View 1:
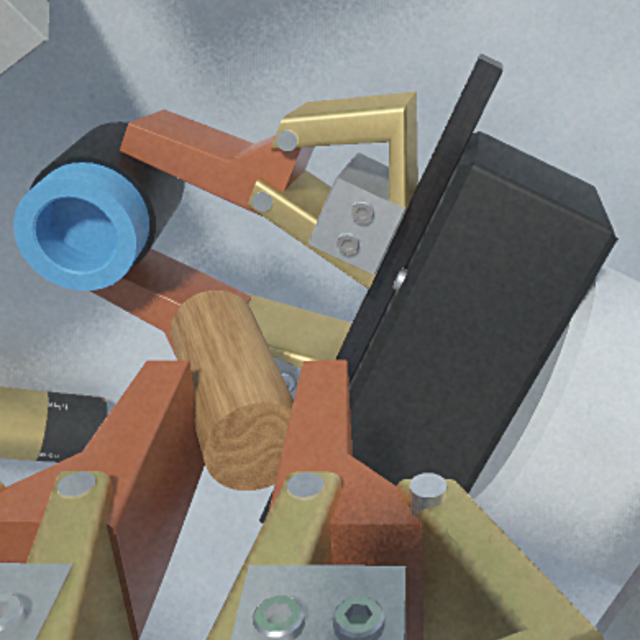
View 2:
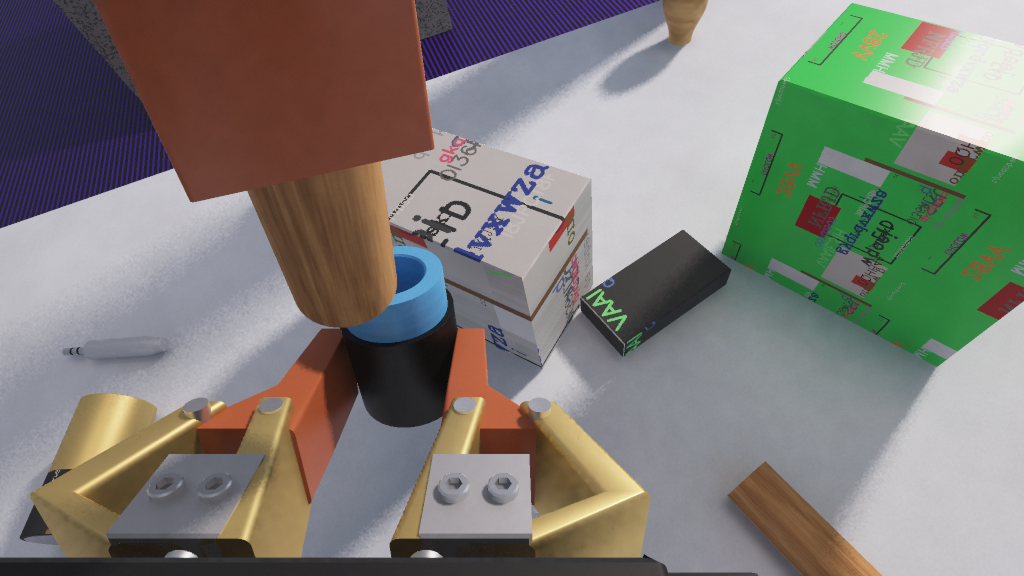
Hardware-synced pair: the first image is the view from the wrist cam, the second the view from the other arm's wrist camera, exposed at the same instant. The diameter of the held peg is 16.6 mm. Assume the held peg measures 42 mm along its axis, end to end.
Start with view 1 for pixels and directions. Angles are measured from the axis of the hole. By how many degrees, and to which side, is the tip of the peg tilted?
20° to the left
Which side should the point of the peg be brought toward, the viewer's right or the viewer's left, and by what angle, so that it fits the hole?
The viewer's right, 20°
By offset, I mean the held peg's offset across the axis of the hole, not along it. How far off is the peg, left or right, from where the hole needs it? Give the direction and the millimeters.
33 mm right
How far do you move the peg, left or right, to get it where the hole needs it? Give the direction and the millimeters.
33 mm left
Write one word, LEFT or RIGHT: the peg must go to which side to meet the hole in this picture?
LEFT
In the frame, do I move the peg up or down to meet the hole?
up
